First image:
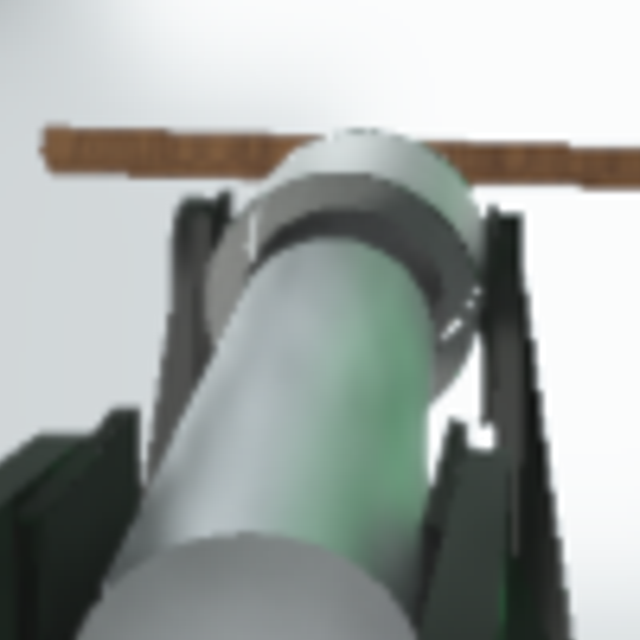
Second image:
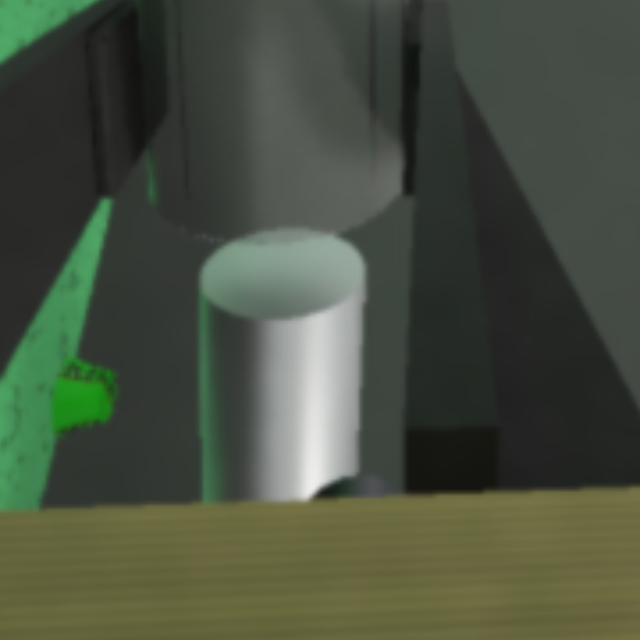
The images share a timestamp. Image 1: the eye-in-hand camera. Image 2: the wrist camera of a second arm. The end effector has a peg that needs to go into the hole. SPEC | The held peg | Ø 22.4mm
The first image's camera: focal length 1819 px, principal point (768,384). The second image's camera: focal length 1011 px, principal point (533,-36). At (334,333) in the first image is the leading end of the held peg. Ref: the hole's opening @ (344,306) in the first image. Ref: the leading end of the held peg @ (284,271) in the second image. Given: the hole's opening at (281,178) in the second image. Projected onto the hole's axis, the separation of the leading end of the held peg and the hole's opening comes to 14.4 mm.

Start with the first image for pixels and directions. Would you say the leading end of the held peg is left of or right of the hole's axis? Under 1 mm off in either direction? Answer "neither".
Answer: neither
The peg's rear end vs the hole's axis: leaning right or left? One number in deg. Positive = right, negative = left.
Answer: 2
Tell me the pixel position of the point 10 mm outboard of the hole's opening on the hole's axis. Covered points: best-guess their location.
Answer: (337,324)
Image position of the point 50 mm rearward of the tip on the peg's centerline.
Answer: (304,461)
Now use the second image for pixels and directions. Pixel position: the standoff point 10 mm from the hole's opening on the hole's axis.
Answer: (283,243)
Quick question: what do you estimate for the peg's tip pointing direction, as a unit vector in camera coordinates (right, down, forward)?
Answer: [0.08, -0.96, -0.27]
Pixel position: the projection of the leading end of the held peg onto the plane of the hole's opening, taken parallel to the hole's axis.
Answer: (281,178)
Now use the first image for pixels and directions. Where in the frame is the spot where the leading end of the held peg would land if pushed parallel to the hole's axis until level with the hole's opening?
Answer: (344,307)
